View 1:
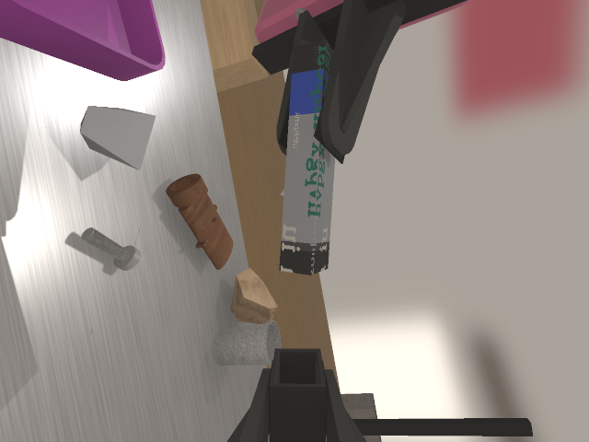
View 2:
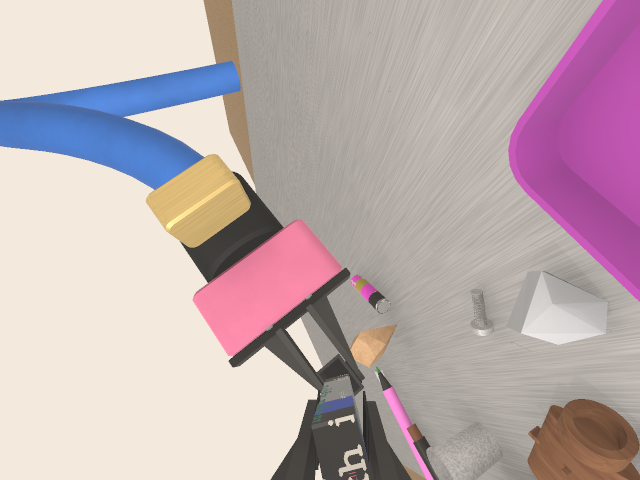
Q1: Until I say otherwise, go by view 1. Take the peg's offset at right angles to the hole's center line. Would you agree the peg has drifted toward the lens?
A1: No

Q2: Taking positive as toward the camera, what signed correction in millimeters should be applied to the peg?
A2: +5 mm

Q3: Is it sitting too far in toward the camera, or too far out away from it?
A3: Too far out away from it

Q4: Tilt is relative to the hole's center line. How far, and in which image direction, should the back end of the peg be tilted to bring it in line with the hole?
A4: 3° to the left

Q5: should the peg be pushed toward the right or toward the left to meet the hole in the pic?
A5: toward the left

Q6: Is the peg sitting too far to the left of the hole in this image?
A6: No

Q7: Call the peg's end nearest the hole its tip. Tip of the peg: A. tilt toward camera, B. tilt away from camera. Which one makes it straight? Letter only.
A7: B

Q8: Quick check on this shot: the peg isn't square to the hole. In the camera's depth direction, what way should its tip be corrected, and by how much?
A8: Away from the camera, 4°

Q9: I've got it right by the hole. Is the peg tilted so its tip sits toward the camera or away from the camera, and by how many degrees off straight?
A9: Tip toward the camera, 4°
